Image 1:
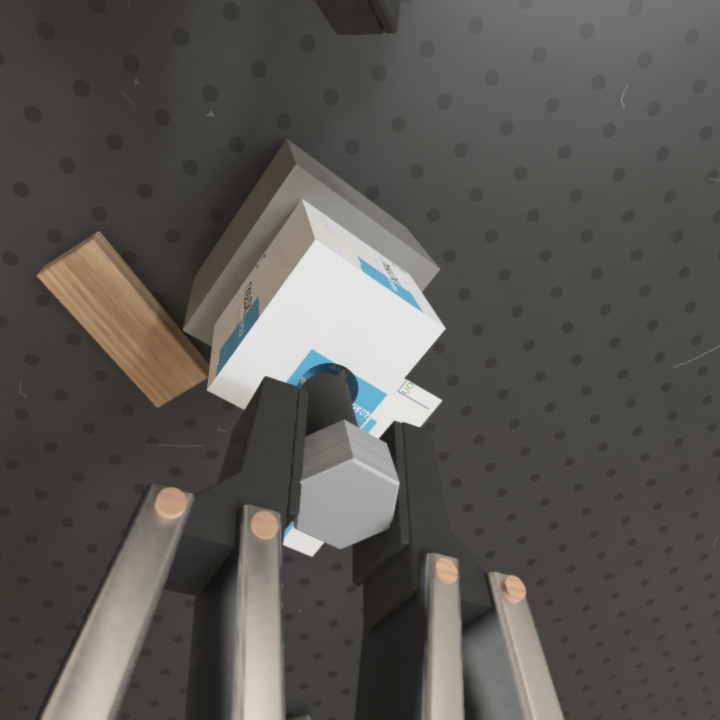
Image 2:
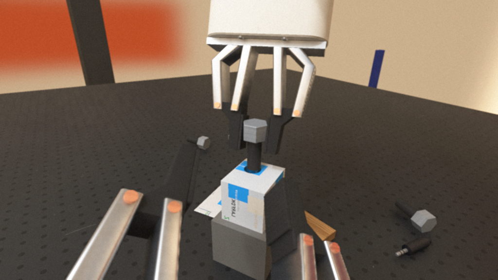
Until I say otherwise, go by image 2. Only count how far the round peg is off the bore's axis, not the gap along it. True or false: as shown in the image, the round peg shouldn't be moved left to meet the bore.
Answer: False
